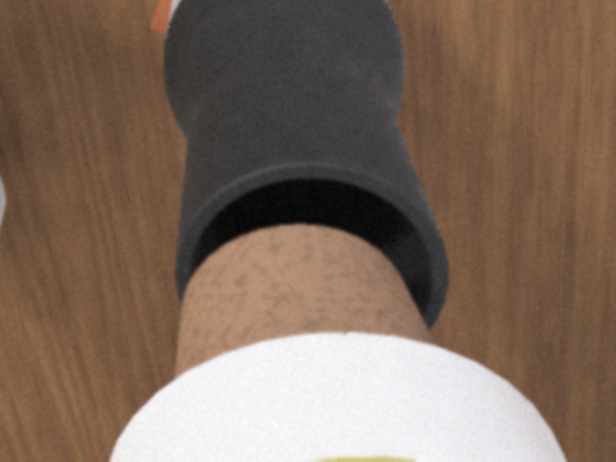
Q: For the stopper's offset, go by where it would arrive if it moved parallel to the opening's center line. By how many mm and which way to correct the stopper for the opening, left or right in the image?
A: 2.5 mm right
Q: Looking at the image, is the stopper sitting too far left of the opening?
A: Yes
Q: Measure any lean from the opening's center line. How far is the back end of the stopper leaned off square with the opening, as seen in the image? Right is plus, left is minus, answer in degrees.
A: 3.6°
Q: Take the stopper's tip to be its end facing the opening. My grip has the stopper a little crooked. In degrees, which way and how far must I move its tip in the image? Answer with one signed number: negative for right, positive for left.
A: -3.6°
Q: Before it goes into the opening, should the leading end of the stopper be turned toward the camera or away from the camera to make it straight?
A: away
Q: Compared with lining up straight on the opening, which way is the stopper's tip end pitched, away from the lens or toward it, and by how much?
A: Toward the lens, 3.7°
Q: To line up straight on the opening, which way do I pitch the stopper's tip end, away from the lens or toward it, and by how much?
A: Away from the lens, 3.7°
